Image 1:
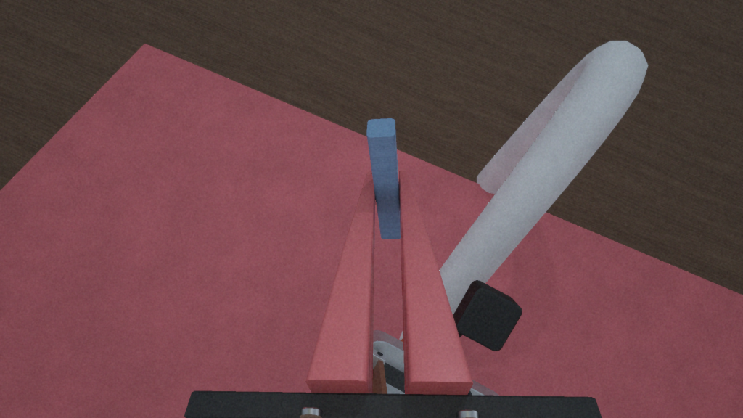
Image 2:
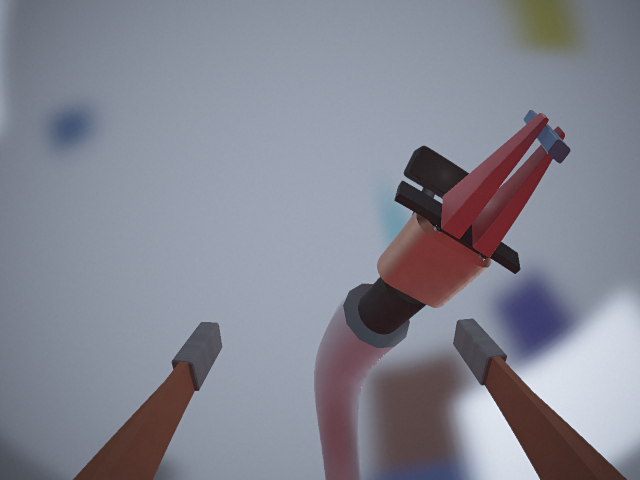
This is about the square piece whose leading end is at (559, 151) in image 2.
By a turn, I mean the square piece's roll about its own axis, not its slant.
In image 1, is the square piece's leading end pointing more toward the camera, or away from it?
away
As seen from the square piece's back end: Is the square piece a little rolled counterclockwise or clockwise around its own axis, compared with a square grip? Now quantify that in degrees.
clockwise, 1 degree
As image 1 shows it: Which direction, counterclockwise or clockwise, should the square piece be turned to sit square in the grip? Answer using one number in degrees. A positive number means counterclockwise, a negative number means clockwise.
1
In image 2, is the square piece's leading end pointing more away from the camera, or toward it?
toward
